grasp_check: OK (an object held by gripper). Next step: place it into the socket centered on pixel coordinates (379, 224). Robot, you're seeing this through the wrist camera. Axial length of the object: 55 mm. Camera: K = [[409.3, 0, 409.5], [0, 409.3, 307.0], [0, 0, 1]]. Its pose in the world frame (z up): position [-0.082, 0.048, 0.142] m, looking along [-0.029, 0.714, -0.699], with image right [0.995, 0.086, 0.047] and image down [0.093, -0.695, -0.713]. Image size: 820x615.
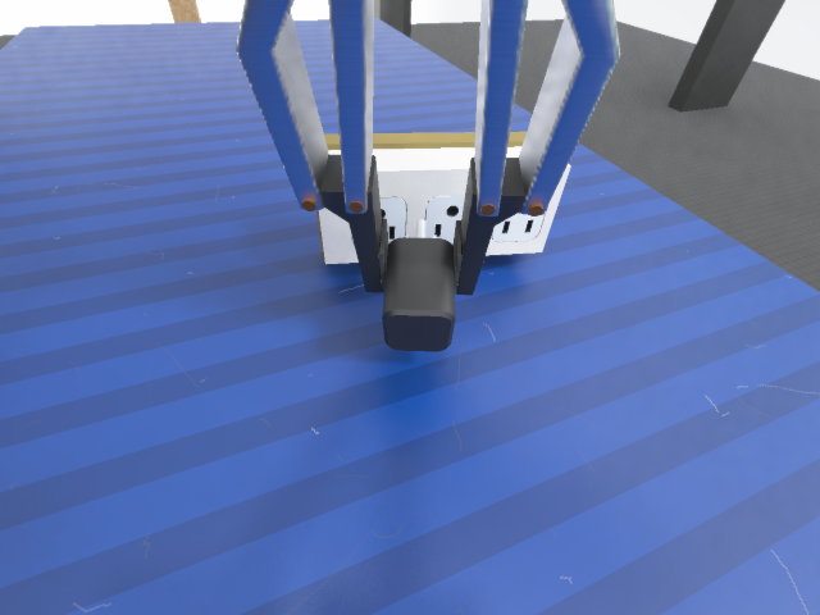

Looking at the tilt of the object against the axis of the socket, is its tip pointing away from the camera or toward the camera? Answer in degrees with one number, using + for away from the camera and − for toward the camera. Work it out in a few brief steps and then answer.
Tip at (421, 231)
50 mm back along its center line: (418, 324)
If it were straight, that would be at (443, 305)
The difference has a component of 16.5 px away from the camera
At about 1.74 px/mm, that's 16.5 / 1.74 = 9.5 mm
Its tail end leans asin(9.5 / 50) = 11° that way, so its tip points toward the camera
So: -11

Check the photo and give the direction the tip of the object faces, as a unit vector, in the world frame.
[-0.06, 0.97, 0.23]

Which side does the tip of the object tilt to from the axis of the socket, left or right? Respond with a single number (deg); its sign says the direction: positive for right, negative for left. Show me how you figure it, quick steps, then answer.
Tip at (421, 231)
50 mm back along its center line: (418, 324)
If it were straight, that would be at (443, 305)
The difference has a component of 27.5 px left
At about 2.56 px/mm, that's 27.5 / 2.56 = 10.7 mm
Its tail end leans asin(10.7 / 50) = 12° that way, so its tip points right
So: 12

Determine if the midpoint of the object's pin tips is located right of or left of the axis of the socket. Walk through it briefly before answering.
Tip at (421, 231), socket at (379, 224)
Gap along the axis ≈ 14.3 mm
Pushed straight in, it lands at (416, 214)
Its miss has a component of 38.4 px right
Scale that way ≈ 2.04 px/mm
Offset = 38.4 / 2.04 = 18.8 mm
So: Right

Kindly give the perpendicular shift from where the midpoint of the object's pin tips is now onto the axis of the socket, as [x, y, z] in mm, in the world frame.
[-17.8, -4.2, -4.7]

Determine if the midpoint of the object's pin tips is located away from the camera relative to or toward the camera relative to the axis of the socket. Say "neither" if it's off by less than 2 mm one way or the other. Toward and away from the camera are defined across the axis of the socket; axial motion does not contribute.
neither

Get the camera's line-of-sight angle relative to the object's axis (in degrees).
47°

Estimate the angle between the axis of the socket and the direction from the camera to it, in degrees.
33°

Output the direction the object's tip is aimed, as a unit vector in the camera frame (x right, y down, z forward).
[0.04, -0.85, 0.53]

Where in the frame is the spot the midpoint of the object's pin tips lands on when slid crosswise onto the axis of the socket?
(381, 241)

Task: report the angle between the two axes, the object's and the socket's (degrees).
17°
